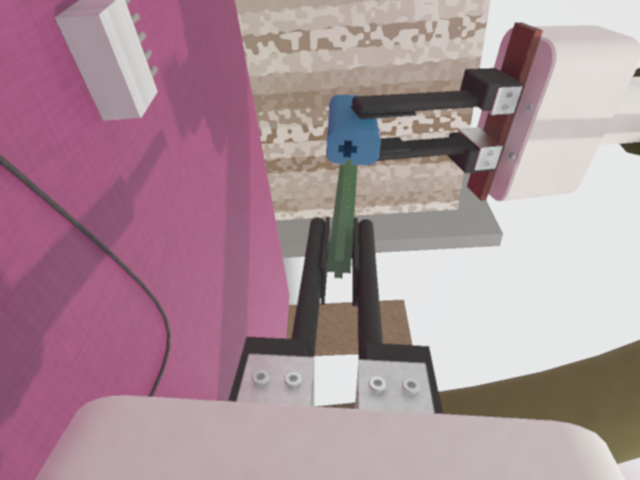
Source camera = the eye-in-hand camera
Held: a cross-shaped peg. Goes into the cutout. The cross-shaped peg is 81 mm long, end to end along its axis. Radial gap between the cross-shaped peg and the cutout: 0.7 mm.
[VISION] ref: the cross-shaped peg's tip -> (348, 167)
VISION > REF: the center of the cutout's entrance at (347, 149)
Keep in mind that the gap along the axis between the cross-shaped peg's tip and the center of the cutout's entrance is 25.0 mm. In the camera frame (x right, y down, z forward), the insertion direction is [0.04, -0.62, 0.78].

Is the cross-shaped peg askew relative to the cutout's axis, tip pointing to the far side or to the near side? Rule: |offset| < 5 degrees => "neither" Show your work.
If it were straight, the cross-shaped peg would be seen about 29° from end-on
It's seen about 30° from end-on
Its tail end leans 30 - 29 = 1° to the far side, so its tip points to the near side
So: neither

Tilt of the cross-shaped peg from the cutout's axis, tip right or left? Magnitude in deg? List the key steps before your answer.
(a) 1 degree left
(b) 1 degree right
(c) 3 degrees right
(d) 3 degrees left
Tip at (348, 167)
50 mm back along its center line: (343, 222)
If it were straight, that would be at (349, 221)
The difference has a component of 6.3 px left
At about 2.19 px/mm, that's 6.3 / 2.19 = 2.9 mm
Its tail end leans asin(2.9 / 50) = 3° that way, so its tip points right
So: c
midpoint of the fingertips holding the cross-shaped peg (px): (341, 234)
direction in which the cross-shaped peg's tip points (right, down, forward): [0.10, -0.63, 0.77]
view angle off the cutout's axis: 27 degrees
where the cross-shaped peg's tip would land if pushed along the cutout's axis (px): (348, 146)
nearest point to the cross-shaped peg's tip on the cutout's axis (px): (348, 169)
